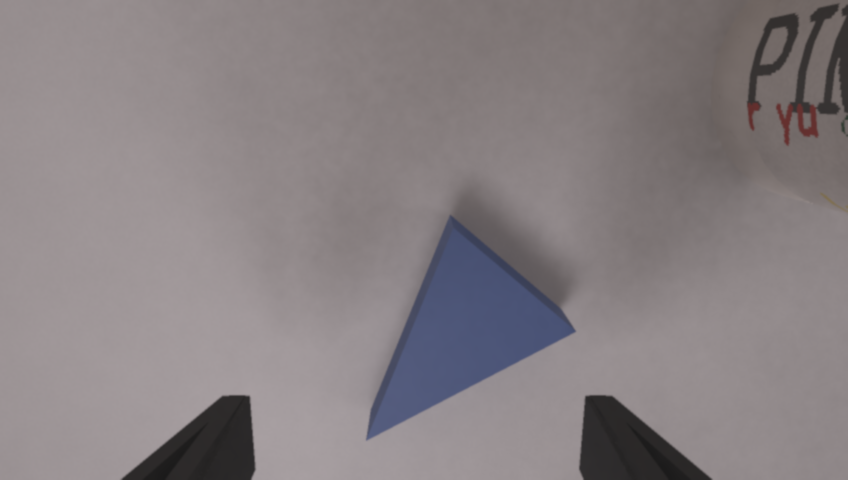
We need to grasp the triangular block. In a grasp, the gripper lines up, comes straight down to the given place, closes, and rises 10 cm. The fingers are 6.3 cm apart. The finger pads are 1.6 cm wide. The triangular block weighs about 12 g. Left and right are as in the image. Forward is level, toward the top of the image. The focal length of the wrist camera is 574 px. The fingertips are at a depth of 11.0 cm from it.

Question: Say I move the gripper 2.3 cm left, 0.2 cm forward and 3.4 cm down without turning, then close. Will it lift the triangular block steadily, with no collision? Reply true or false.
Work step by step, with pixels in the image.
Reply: Open fingertips: [197, 348] and [451, 348]
Their height above the table: 0.3 cm
Way in: a finger hits the triangular block at [456, 392].
Answer: false
